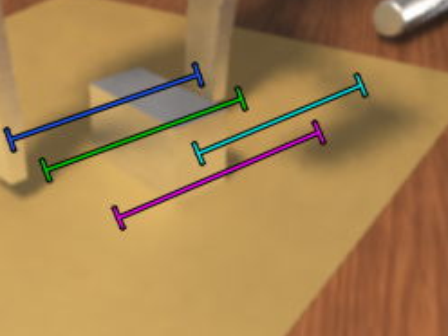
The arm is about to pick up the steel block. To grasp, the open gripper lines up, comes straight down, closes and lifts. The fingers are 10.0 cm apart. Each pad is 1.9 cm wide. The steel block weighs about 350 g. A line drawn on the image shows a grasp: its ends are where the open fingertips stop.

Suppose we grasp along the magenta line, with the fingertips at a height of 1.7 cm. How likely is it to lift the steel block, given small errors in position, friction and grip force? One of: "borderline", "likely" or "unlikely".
unlikely
